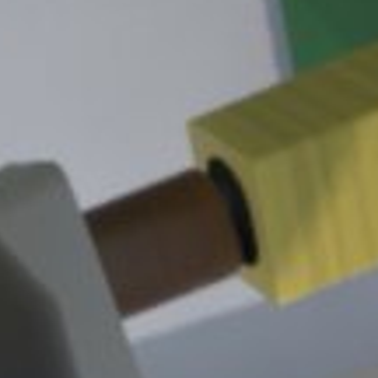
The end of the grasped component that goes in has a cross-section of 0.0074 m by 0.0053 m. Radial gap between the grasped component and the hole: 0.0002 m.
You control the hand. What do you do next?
Turn the grasped component 21.4° clockwise, as seen from its tail end. Then push it straight in.

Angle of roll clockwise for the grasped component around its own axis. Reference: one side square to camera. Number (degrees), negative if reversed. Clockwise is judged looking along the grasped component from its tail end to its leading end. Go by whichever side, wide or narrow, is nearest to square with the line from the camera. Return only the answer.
8.7

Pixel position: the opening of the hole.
(232, 212)

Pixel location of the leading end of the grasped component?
(215, 220)

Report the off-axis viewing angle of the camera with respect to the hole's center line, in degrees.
70.5°

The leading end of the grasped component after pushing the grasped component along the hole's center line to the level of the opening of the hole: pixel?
(232, 213)

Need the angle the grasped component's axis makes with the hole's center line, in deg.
0.4°
